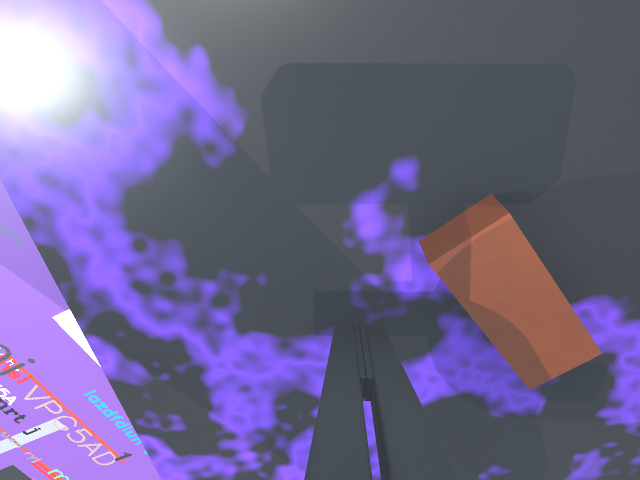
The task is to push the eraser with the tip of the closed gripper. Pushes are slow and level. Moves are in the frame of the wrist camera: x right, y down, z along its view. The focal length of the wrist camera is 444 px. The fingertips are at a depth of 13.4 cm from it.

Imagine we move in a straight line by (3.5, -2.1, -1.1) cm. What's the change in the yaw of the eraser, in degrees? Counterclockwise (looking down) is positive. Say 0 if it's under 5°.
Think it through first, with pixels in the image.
The push goes from (358, 335) to (487, 267).
In the image, it goes mostly right.
The center of mass is at (511, 298). Projected to the push's height, it's at (514, 302).
The push's line passes above the center of mass.
Pushing right, above the center of mass, turns it clockwise.
Answer: -30
